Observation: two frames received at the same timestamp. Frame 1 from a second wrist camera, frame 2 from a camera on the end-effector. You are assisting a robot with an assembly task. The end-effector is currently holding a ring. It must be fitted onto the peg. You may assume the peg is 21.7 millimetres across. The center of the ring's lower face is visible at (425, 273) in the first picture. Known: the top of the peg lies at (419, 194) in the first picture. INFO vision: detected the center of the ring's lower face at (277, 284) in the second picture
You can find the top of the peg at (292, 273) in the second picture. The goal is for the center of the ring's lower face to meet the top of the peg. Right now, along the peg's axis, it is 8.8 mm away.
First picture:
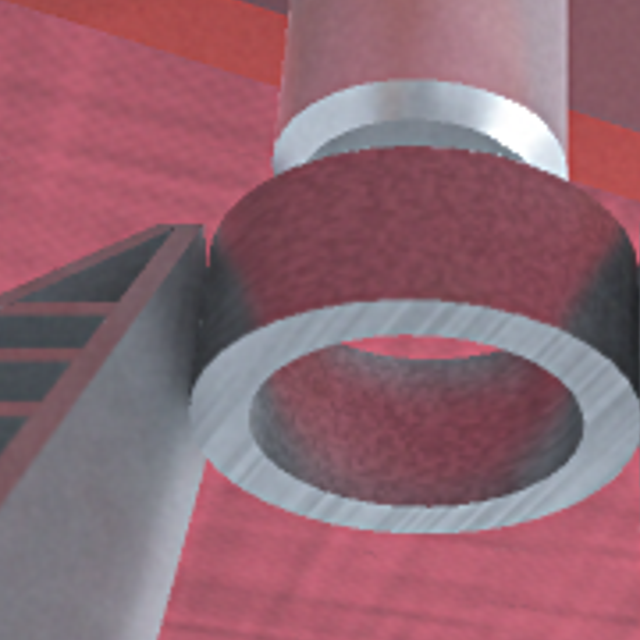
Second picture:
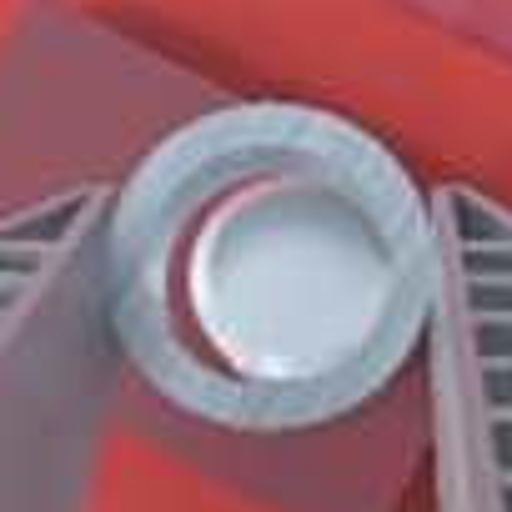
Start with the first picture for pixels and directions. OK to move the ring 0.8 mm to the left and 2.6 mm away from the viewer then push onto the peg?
Yes. It's already straight, so go ahead.
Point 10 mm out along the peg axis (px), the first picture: (412, 308)
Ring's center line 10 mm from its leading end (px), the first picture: (418, 397)
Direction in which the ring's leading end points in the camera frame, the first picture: [-0.02, -0.77, 0.64]
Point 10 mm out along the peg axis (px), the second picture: (286, 256)
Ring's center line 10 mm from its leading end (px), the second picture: (269, 267)
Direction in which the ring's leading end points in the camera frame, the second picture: [-0.03, 0.28, 0.96]
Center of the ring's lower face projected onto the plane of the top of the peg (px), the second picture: (283, 298)
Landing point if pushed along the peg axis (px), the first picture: (430, 173)
